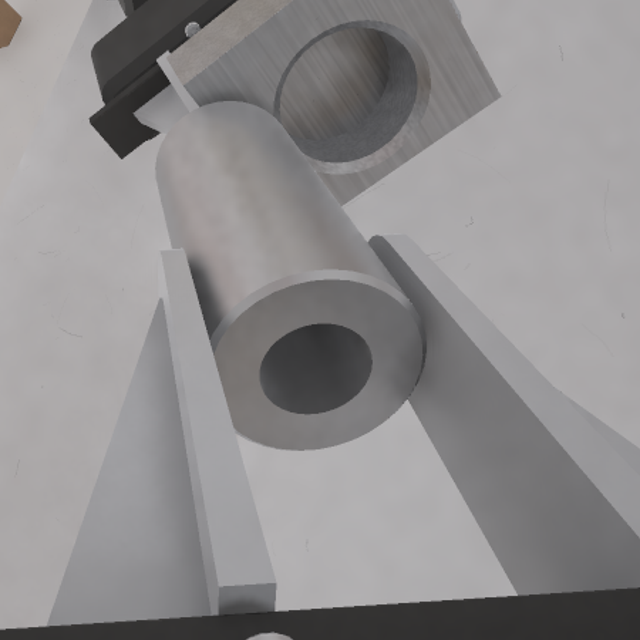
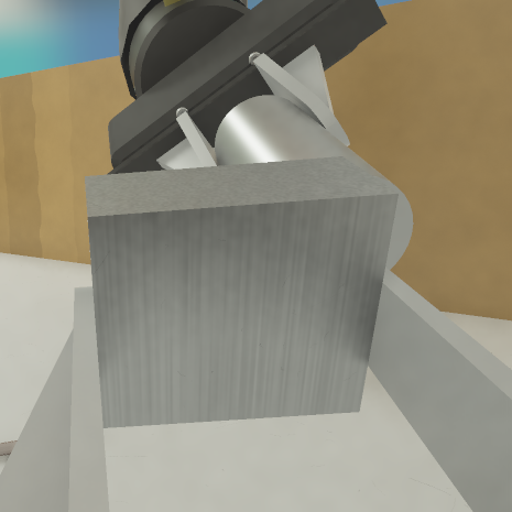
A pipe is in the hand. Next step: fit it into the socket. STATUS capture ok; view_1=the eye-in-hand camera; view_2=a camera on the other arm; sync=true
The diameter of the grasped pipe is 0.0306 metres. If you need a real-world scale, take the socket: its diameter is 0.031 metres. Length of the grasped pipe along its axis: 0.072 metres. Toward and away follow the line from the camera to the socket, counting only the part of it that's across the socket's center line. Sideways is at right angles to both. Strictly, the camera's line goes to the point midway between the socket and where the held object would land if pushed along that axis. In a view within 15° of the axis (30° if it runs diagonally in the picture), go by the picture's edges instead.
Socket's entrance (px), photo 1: (352, 101)
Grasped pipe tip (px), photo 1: (224, 167)
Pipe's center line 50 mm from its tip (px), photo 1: (277, 285)
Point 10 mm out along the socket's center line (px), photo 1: (370, 116)
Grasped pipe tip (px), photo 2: (342, 237)
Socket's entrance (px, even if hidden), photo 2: (209, 279)
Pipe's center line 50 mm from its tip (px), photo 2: (278, 162)
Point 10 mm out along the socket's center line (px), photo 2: (200, 260)
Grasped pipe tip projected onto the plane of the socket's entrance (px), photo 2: (347, 242)
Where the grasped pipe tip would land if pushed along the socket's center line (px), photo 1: (221, 162)

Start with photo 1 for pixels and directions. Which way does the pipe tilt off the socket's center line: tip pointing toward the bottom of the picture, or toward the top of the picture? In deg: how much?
Down, 1 degree

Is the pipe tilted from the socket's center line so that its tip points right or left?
Right

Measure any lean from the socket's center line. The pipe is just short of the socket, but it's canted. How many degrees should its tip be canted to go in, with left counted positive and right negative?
+3°

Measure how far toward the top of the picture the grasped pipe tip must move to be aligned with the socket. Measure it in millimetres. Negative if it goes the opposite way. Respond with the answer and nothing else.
13.6

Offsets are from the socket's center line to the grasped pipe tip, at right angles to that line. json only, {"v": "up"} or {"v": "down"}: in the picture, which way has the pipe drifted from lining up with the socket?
{"v": "down"}

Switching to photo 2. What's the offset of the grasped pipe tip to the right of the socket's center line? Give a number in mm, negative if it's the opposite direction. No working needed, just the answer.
29.0
